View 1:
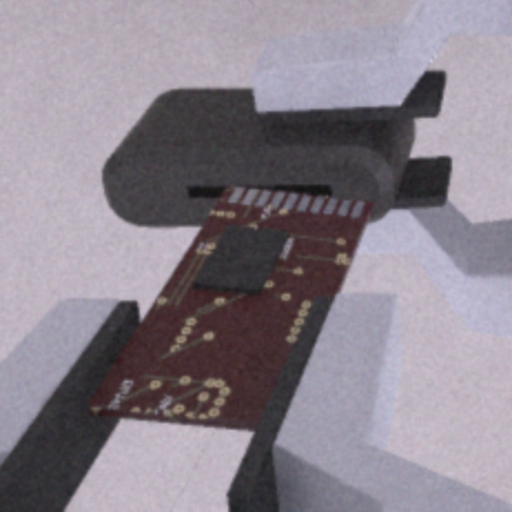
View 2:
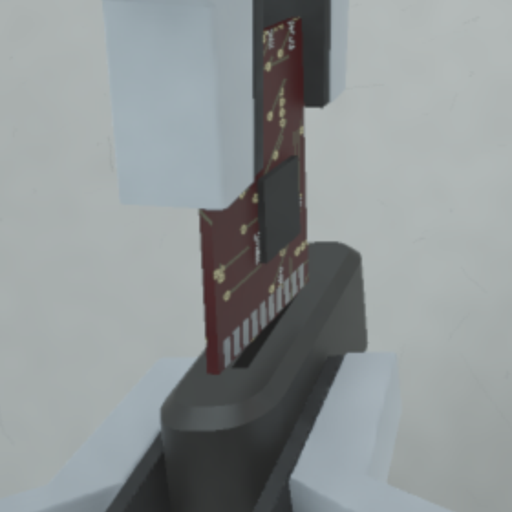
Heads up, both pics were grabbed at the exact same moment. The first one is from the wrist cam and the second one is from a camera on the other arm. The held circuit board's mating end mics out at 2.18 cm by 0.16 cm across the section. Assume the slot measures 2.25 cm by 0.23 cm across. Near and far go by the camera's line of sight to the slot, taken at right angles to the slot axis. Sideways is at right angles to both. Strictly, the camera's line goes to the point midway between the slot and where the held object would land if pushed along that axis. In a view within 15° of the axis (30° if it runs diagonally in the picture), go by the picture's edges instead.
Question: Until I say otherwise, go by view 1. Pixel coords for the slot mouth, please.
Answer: x=259, y=191

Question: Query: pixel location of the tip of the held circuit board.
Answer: x=301, y=197

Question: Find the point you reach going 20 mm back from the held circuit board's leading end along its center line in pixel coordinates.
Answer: x=253, y=290

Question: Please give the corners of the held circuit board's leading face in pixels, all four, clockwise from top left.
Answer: x=228, y=184, x=373, y=201, x=372, y=210, x=228, y=193

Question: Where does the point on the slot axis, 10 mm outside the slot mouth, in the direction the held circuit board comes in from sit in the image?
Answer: x=235, y=236

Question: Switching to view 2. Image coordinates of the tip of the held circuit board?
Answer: x=262, y=324

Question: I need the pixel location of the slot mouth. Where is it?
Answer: x=272, y=319

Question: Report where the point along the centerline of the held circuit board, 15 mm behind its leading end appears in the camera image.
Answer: x=258, y=222

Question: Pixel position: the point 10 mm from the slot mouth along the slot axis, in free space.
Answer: x=266, y=256

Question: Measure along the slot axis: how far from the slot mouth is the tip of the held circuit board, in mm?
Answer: 4.3 mm

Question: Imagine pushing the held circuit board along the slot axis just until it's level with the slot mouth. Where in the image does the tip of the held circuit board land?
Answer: x=265, y=352

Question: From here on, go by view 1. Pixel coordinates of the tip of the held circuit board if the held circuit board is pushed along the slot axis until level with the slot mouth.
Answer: x=309, y=179

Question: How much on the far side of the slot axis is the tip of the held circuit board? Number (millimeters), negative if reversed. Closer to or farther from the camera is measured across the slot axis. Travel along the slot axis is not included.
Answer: -5.6

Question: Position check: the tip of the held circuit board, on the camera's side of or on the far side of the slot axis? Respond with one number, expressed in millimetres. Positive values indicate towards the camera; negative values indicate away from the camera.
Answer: 5.6

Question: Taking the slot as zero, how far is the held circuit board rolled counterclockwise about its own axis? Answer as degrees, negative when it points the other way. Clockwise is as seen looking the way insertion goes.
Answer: -9

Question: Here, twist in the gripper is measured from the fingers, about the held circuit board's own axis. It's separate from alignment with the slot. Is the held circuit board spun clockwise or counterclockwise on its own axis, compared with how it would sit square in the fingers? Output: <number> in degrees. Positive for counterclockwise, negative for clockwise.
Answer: -9

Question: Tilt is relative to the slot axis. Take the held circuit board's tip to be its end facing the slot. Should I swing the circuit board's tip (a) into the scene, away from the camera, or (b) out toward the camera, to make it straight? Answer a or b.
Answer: b

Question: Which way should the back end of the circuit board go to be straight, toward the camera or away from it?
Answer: Away from the camera, by 3°.
